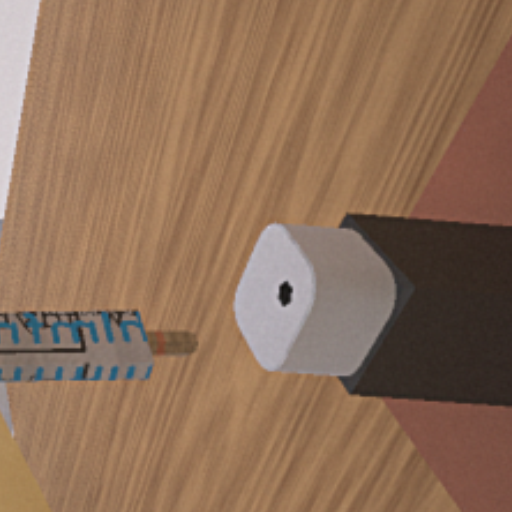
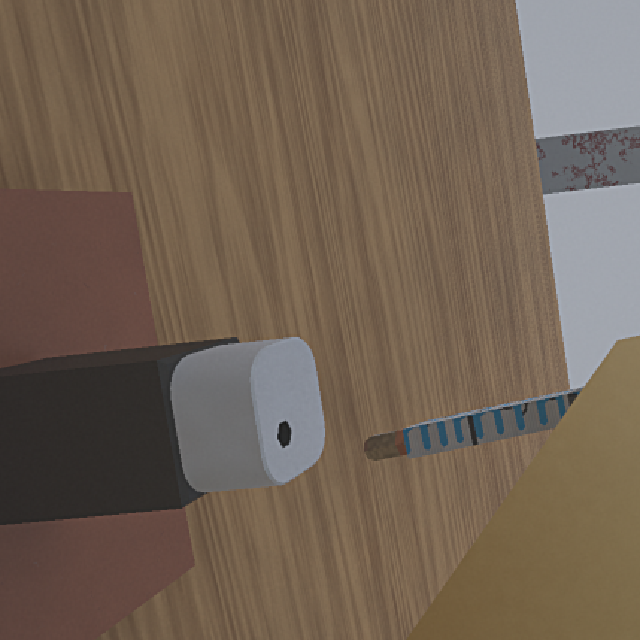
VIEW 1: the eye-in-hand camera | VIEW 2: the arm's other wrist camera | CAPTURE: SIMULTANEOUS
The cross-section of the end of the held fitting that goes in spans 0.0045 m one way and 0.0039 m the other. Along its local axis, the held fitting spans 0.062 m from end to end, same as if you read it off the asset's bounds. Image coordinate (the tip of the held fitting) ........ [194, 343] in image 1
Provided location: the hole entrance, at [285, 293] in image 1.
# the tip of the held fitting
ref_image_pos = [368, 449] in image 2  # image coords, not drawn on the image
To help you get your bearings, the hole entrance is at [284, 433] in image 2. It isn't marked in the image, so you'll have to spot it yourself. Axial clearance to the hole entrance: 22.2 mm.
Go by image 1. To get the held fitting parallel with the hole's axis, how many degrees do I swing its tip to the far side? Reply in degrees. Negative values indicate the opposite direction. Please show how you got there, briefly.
Tip at [194, 343]
30 mm back along its center line: [14, 346]
If it were straight, that would be at [16, 330]
The difference has a component of 2.3 px to the far side
At about 1.17 px/mm, that's 2.3 / 1.17 = 2.0 mm
Its tail end leans asin(2.0 / 30) = 4° that way, so its tip points to the near side
Final answer: +4

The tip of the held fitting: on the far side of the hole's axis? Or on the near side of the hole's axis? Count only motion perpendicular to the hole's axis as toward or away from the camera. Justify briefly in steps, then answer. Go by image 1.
Image 1: tip at [194, 343], hole at [285, 293]
Image 2: tip at [368, 449], hole at [284, 433]
Let g be the gap along the axis, d the offset away from image 1's camera, and s the offset downward in image 1
s ≈ 9.9 mm
In image 1 it looks 12.9 mm out along the axis: 0.87 g + 0.5 d - 0.02 s = 12.9
In image 2 it looks 3.7 mm across the axis (down is positive): -0.78 d - 0.62 s = 3.7
Solving: g = 22.3 mm, d = -12.6 mm
Final answer: Near side
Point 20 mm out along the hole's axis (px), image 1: [179, 285]
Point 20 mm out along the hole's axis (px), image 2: [391, 423]
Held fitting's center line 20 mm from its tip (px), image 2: [488, 423]
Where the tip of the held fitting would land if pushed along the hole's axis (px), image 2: [234, 462]
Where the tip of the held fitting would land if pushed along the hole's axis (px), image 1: [324, 352]
